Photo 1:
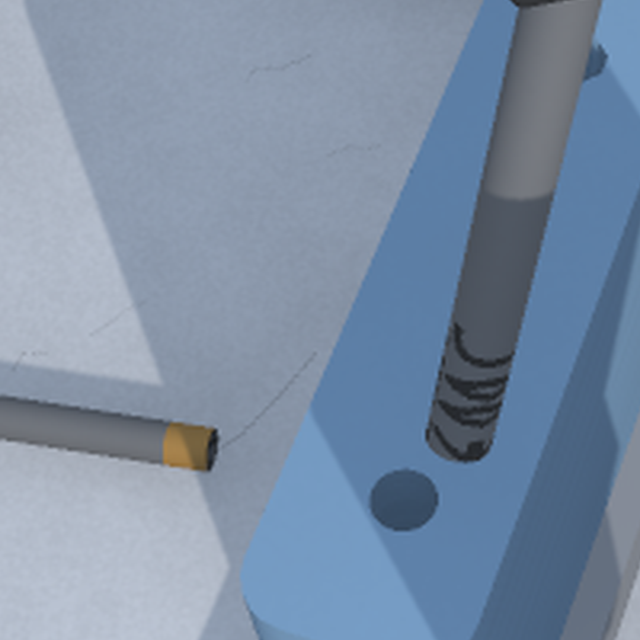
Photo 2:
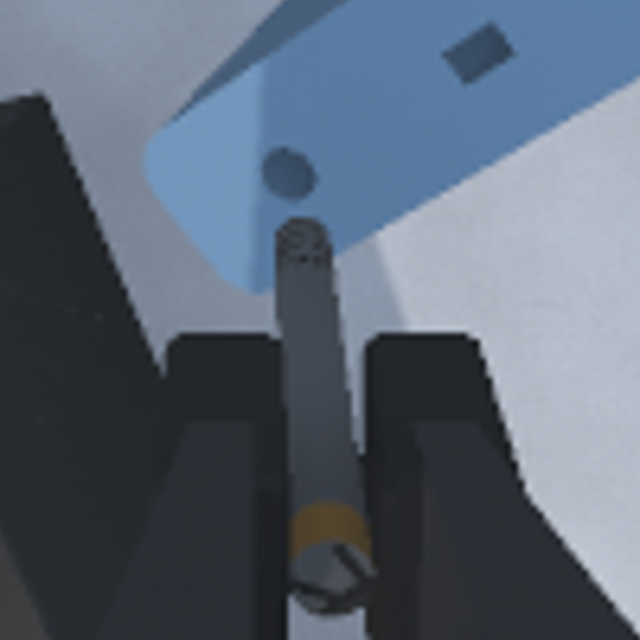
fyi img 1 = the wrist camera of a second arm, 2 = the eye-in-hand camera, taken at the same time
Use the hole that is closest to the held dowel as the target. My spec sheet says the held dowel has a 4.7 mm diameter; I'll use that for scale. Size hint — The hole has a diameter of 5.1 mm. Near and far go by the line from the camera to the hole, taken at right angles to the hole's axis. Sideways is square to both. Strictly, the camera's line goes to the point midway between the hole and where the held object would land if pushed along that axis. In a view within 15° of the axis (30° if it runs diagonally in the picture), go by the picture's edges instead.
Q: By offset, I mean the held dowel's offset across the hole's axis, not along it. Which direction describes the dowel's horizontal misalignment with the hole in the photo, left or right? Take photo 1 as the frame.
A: Right
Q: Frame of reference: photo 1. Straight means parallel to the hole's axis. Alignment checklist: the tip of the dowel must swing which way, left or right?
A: right
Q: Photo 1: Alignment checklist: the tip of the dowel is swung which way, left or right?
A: left
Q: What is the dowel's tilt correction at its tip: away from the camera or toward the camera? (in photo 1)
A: The tip needs 18° away from the camera.
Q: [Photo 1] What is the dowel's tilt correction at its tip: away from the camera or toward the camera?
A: The tip needs 18° away from the camera.
